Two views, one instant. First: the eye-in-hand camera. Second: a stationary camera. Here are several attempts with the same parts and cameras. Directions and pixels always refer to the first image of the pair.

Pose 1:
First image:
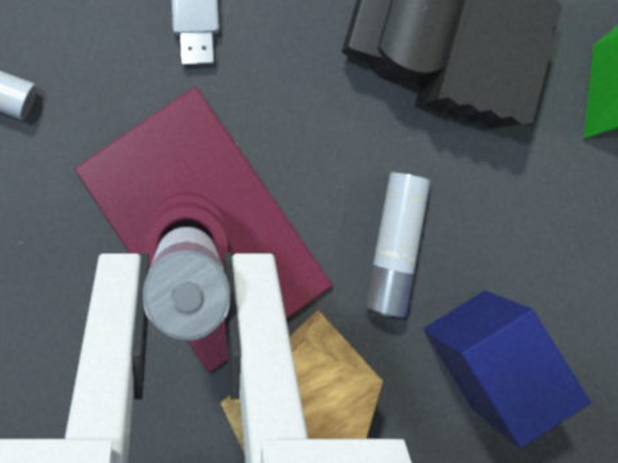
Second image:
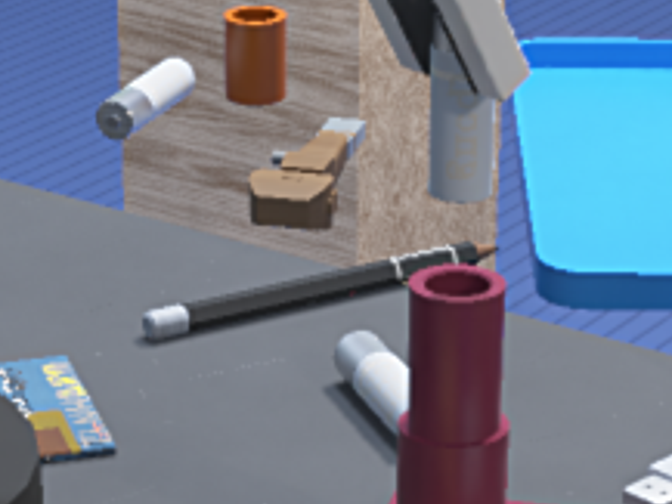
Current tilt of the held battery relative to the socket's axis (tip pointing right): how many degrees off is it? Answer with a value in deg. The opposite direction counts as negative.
0
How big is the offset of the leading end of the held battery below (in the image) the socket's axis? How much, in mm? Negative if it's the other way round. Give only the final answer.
0
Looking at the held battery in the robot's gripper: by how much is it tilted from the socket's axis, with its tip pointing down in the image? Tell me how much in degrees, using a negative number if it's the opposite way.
0
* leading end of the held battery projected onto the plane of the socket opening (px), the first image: (186, 248)

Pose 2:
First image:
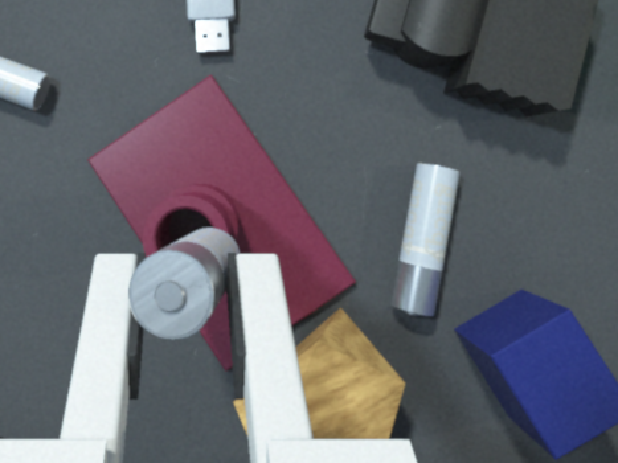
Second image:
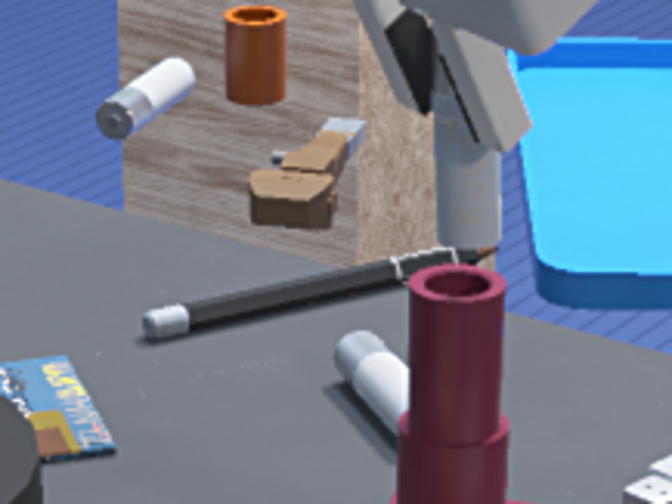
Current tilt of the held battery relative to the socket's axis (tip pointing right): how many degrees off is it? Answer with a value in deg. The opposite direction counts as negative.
+5
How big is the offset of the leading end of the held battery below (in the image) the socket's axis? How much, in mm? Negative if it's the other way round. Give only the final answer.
+3
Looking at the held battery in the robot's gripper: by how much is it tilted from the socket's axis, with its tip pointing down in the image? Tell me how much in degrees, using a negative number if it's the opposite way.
0
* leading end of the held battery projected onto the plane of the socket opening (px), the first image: (212, 252)

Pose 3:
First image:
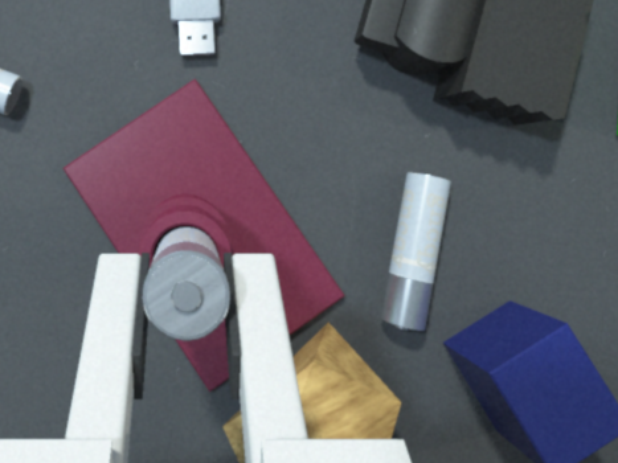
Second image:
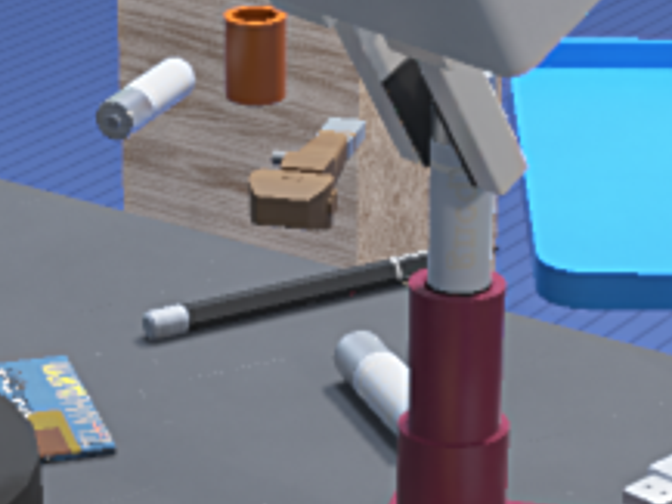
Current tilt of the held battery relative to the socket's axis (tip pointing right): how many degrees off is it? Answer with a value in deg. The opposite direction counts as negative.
0
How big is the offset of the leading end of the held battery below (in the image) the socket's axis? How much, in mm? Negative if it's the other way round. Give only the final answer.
0
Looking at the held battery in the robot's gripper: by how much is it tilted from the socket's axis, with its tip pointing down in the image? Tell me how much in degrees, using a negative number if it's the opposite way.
0
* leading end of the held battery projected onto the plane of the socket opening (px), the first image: (186, 258)

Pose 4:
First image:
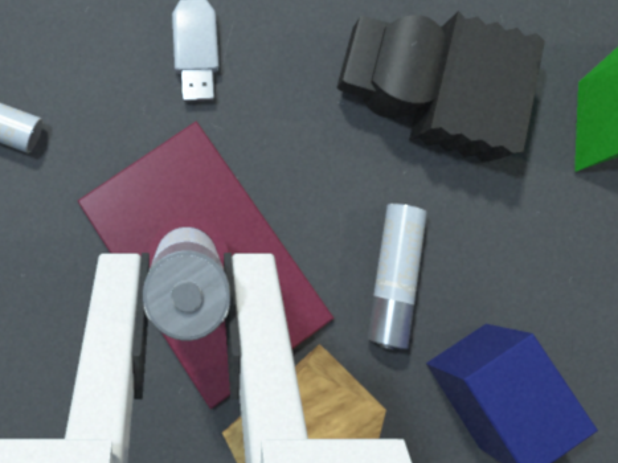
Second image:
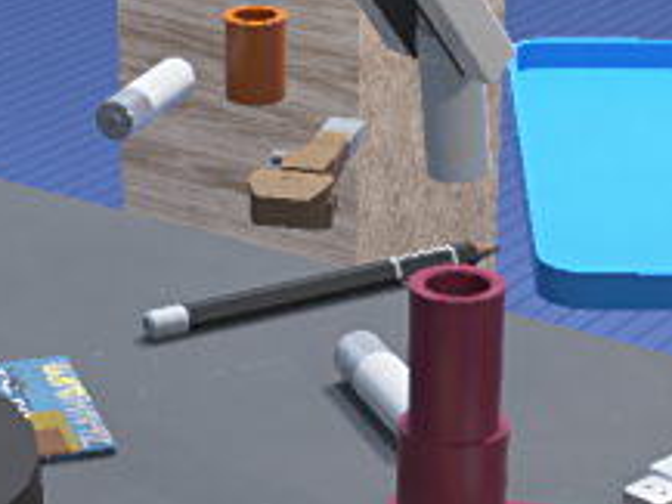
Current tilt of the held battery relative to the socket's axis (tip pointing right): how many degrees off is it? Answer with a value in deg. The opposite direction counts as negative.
0
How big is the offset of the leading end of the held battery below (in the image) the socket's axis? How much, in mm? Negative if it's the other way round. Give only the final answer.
0
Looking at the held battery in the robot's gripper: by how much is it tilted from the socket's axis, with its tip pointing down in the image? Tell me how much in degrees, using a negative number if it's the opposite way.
-7
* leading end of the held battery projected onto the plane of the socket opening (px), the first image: (186, 258)

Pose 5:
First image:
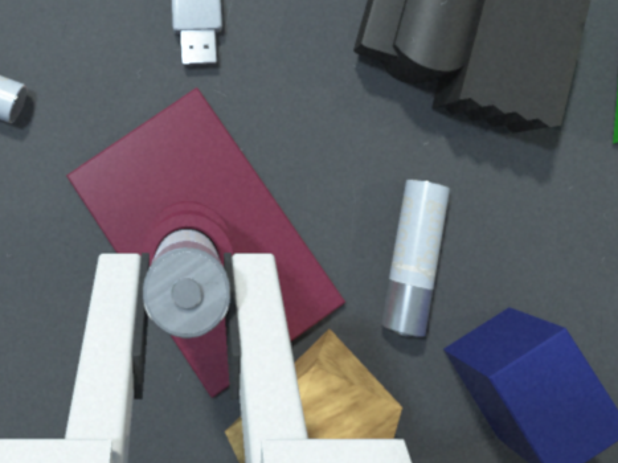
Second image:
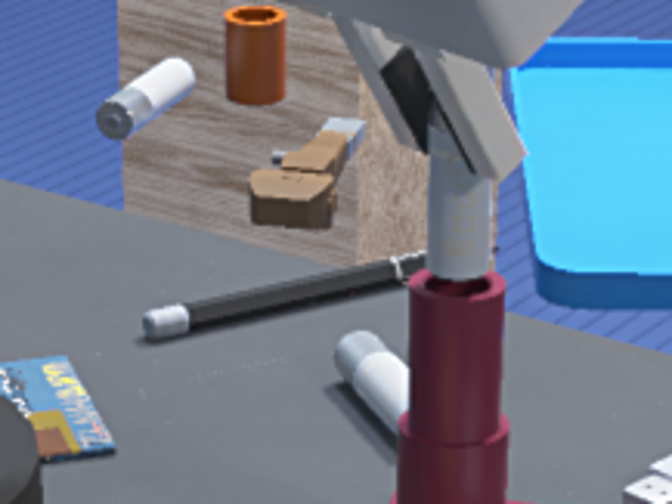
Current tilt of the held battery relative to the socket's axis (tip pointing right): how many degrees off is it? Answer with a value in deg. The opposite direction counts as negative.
0
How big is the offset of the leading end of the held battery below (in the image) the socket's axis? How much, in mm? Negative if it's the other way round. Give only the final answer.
0
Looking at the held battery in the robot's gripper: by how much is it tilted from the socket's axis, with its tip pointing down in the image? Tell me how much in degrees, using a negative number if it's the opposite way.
0
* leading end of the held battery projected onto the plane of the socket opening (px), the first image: (186, 259)
